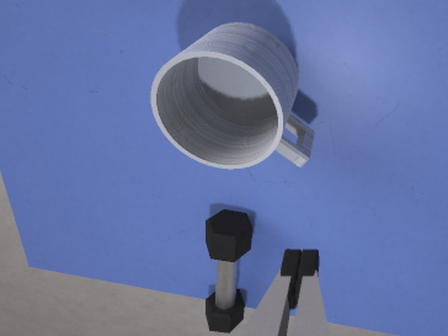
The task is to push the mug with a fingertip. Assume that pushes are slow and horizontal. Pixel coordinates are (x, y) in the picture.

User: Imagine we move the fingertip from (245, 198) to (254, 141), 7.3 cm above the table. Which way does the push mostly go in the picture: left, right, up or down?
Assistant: up

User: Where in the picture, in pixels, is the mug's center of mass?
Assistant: (243, 94)

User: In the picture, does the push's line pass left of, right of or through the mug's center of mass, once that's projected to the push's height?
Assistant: Right of it

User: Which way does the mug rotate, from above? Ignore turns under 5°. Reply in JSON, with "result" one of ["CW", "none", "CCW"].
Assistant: {"result": "CCW"}
